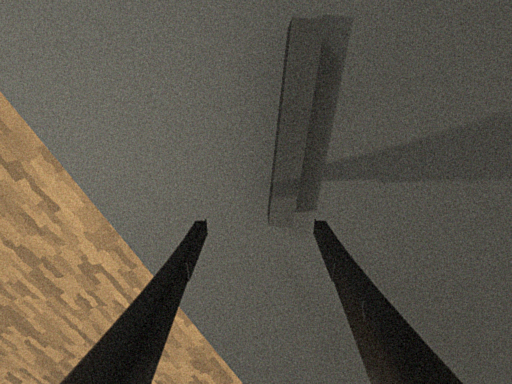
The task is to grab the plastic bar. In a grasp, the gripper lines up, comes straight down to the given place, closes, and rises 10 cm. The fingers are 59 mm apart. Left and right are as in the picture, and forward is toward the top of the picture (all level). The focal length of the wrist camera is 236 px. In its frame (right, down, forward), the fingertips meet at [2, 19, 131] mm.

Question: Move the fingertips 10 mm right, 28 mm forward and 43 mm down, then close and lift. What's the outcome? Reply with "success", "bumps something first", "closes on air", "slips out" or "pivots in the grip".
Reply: success

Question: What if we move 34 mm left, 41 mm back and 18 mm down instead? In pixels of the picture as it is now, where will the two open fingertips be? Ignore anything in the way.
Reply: [167, 264] and [252, 264]

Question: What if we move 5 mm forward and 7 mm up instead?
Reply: [203, 225] and [317, 225]

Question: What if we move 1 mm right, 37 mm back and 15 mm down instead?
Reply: [217, 263] and [305, 263]

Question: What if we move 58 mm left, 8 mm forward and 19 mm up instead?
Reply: [75, 231] and [200, 231]

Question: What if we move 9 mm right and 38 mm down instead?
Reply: [231, 199] and [315, 199]

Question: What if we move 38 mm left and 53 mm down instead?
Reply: [172, 191] and [249, 191]

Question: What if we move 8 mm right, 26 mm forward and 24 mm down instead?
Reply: [225, 169] and [322, 169]
